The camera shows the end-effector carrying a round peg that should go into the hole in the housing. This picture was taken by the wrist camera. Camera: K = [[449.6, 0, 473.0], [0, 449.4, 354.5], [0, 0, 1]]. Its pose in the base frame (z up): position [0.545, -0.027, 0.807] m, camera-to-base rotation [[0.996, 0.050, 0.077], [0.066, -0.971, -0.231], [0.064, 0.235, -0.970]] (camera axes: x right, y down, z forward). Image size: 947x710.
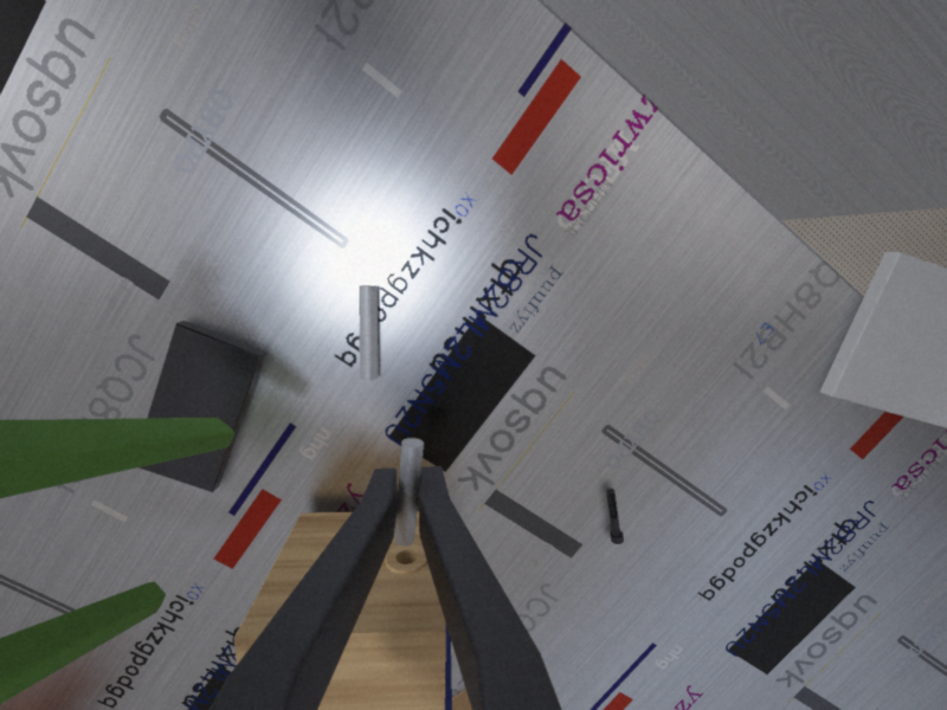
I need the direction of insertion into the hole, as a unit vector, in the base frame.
[0.04, -1.00, 0.00]
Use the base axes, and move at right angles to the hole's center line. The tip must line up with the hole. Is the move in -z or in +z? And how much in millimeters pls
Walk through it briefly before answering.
Move right ≈ 0.9 mm, along [1.00, 0.04, -0.09]
Move away from the camera ≈ 2.7 mm, along [-0.09, 0.00, -1.00]
z: 0.9 × -0.09 + 2.7 × -1.0 = -2.8 mm
Final answer: -z, 2.8 mm
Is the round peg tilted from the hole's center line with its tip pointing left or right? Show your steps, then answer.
Tip at (404, 539)
30 mm back along its center line: (410, 465)
If it were straight, that would be at (403, 464)
The difference has a component of 7.3 px right
At about 2.88 px/mm, that's 7.3 / 2.88 = 2.5 mm
Its back end leans asin(2.5 / 30) = 5° that way, so its tip points left
Final answer: Left
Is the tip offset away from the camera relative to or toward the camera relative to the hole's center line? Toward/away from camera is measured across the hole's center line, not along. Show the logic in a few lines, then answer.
Tip at (404, 539), hole at (406, 556)
Gap along the axis ≈ 9.4 mm
Pushed straight in, it lands at (404, 561)
Its miss has a component of 4.9 px toward the camera
Scale that way ≈ 1.79 px/mm
Offset = 4.9 / 1.79 = 2.7 mm
Final answer: Toward
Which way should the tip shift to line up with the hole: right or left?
Right
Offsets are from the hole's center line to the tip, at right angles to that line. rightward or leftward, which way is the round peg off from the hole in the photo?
leftward
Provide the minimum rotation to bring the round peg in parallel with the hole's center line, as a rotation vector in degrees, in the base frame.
[0, 0, 5]
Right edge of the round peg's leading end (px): (414, 539)
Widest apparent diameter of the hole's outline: 22 px
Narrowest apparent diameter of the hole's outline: 14 px
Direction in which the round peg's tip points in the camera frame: [-0.11, 0.97, 0.22]
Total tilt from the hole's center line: 5 deg
